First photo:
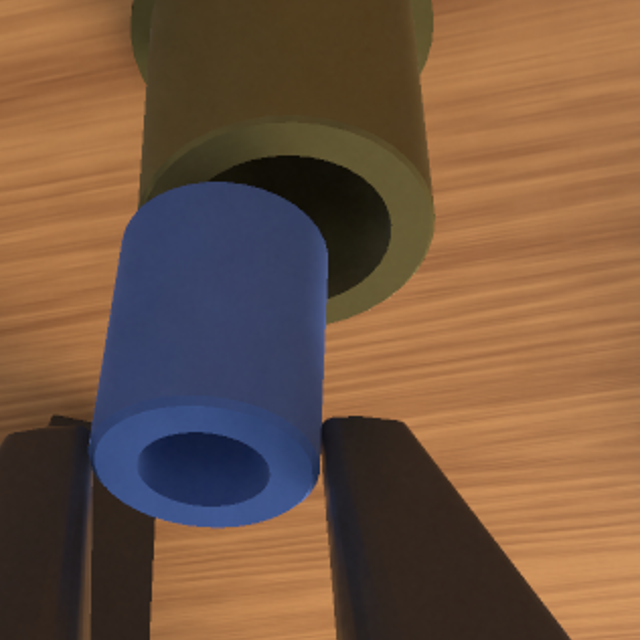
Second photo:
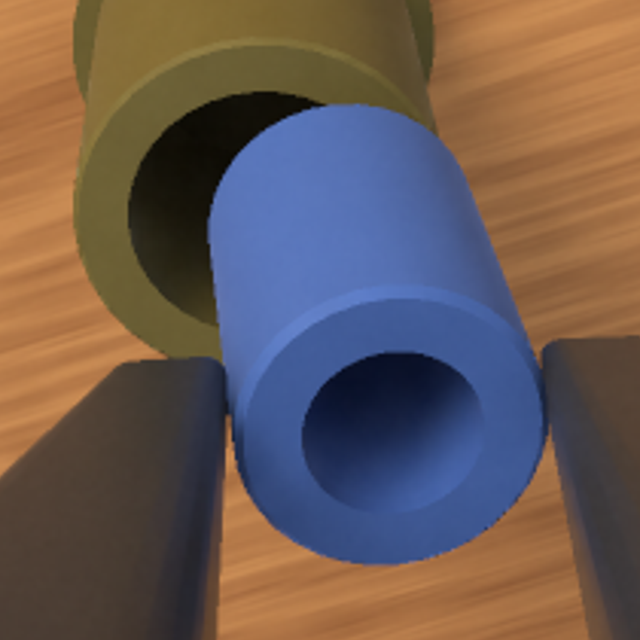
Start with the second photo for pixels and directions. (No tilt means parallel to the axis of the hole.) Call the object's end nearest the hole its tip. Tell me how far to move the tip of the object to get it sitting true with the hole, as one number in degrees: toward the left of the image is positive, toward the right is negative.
-4°

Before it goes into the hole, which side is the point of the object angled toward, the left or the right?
It's angled toward the left.

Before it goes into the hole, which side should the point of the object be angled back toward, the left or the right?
It should be angled back toward the right.

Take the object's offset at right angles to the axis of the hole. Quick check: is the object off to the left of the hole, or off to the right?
It's off to the right.
